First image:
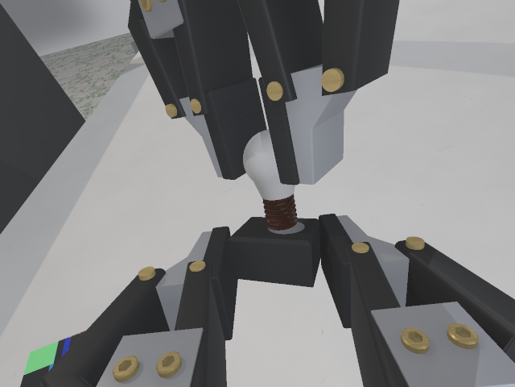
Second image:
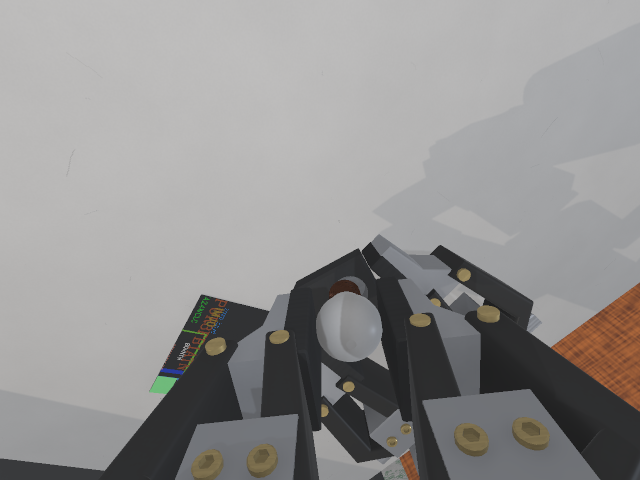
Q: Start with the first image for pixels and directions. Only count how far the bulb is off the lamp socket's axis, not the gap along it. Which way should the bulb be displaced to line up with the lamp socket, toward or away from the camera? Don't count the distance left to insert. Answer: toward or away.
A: toward

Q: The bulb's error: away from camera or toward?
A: Away from the camera.

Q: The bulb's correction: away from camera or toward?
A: Toward the camera.

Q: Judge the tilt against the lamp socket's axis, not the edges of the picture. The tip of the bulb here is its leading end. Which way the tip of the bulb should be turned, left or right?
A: It should be turned to the left.

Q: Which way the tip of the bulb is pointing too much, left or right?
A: It points too much to the right.

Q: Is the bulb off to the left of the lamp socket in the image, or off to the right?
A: It's off to the left.

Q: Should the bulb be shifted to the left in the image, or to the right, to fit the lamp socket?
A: It should be shifted to the right.

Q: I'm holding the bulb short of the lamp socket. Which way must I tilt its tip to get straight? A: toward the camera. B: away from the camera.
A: A

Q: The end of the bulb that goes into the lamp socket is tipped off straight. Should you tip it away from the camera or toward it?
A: toward

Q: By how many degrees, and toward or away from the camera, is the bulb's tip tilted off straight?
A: 6 degrees, away from the camera.
